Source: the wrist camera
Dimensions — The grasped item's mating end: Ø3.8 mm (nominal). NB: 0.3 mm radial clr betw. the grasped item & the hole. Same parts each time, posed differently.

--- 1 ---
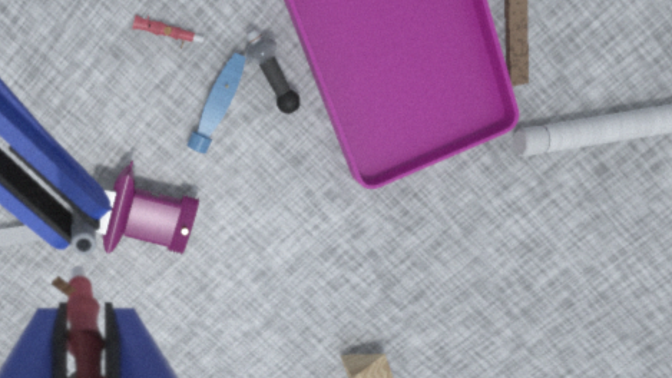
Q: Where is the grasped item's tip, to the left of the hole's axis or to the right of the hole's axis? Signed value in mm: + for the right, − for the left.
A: -1.5

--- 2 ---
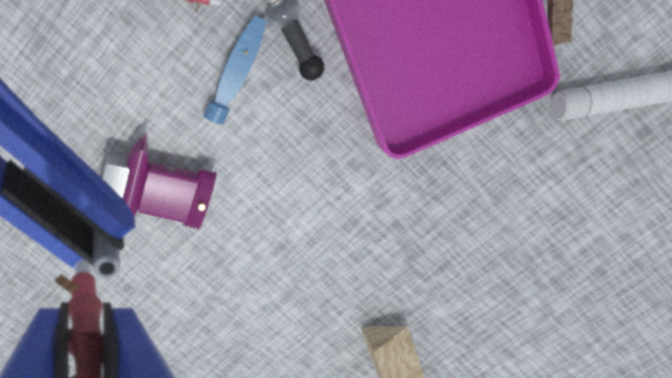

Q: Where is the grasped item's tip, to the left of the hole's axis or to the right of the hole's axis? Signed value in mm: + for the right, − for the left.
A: -6.3

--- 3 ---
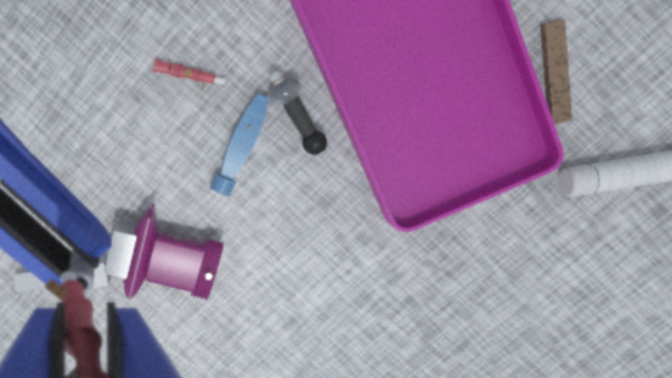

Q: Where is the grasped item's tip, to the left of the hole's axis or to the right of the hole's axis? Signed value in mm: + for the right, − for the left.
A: -3.2

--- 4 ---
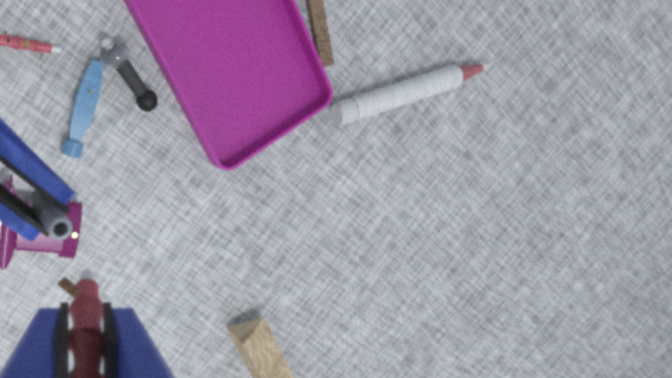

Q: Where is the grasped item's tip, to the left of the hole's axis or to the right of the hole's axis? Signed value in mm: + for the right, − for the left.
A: 1.0

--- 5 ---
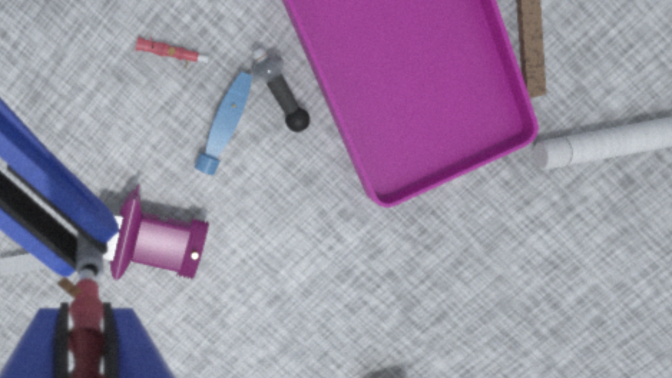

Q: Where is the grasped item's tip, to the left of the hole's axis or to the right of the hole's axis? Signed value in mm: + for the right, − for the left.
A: -0.9

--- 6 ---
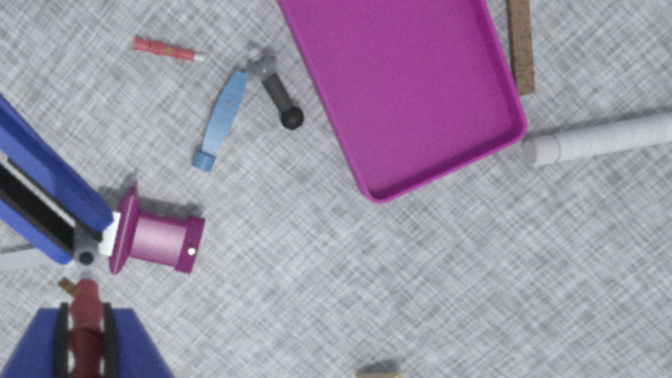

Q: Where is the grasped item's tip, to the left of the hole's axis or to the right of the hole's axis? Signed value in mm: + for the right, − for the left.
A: 0.0
